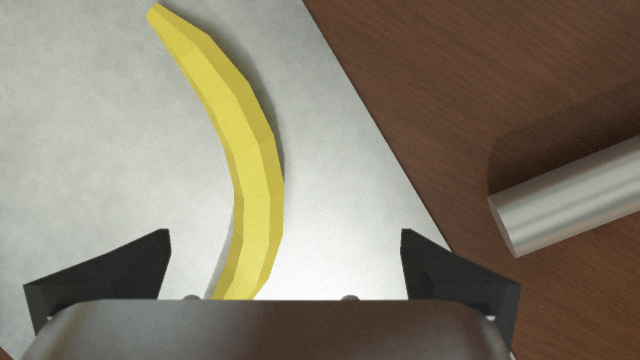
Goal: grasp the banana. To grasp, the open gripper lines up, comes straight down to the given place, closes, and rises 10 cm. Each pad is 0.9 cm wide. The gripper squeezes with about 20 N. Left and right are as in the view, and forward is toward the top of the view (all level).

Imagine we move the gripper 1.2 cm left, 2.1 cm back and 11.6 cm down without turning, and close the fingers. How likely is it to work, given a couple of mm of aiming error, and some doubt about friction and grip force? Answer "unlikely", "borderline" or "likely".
likely

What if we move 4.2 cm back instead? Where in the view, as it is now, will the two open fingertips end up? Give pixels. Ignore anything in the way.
[183, 348] and [393, 348]

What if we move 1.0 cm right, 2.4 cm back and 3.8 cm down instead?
[225, 247] and [408, 247]

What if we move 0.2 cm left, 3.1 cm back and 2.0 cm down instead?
[186, 286] and [381, 286]

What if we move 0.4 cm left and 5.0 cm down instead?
[190, 177] and [371, 177]

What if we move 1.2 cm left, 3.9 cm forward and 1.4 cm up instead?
[96, 136] and [372, 136]

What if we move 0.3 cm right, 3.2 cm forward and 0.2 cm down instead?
[171, 142] and [416, 142]

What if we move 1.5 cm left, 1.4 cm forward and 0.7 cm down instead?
[123, 192] and [352, 192]
